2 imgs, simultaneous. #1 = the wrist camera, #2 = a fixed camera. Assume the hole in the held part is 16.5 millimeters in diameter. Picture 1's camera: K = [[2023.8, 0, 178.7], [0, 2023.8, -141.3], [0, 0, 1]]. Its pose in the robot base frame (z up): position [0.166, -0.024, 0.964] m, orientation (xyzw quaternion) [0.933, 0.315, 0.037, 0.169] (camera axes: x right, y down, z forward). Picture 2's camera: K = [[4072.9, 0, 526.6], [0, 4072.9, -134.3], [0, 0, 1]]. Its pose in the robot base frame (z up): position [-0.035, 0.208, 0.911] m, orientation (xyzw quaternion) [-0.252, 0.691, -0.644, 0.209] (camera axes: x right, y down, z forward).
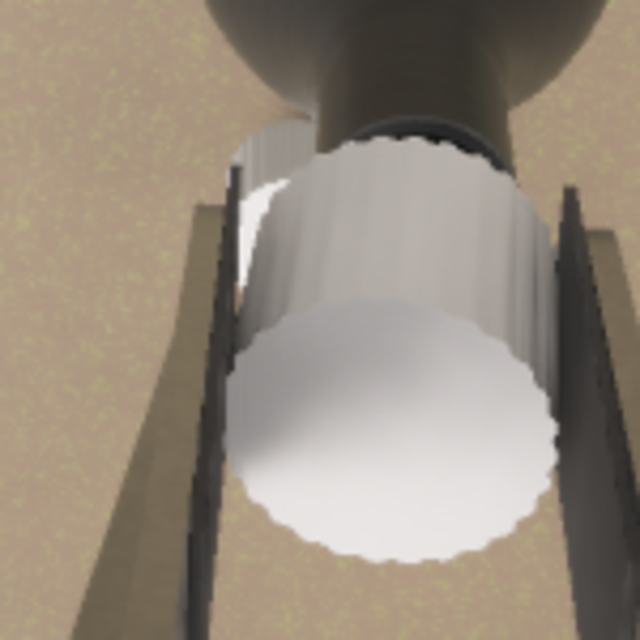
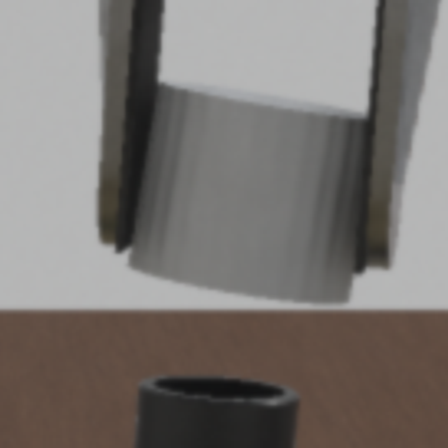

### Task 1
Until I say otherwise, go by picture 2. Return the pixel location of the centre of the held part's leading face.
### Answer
(238, 283)

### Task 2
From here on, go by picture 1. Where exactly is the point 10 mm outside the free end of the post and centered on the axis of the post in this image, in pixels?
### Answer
(419, 283)

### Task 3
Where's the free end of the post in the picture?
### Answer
(416, 205)

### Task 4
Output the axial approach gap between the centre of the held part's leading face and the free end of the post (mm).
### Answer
10

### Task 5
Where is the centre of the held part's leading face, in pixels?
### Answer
(404, 264)

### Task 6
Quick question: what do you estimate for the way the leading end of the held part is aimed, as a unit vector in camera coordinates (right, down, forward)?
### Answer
[0.17, -0.43, 0.89]

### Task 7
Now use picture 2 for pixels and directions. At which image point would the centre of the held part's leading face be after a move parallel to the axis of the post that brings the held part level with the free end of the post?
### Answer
(229, 391)

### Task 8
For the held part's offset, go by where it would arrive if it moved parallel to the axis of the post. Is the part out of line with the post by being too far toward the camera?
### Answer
Yes

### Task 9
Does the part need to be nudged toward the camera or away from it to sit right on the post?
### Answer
Away from it

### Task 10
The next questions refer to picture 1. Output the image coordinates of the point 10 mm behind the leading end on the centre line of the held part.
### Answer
(394, 355)

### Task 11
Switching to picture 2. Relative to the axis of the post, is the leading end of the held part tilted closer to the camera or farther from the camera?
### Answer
Closer

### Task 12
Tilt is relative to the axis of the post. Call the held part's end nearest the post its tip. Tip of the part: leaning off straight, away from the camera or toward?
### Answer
Toward

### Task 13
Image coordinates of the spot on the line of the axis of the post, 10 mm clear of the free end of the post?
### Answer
(227, 283)

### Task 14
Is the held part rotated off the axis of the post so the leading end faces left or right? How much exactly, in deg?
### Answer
5° left

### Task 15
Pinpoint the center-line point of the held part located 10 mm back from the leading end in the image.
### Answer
(256, 179)

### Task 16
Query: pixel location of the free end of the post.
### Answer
(219, 387)

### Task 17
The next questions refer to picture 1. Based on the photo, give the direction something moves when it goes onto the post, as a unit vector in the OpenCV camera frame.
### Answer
[0.08, -0.39, 0.92]

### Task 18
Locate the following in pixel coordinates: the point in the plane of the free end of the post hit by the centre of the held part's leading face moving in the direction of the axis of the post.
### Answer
(402, 184)

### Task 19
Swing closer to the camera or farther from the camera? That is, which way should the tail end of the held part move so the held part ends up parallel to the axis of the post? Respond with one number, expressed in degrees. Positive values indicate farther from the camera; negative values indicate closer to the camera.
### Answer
-2

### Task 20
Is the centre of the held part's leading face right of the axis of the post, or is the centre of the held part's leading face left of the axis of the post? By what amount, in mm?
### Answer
1 mm left

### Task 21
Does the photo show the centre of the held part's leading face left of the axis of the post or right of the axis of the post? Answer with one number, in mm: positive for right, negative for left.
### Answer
-1
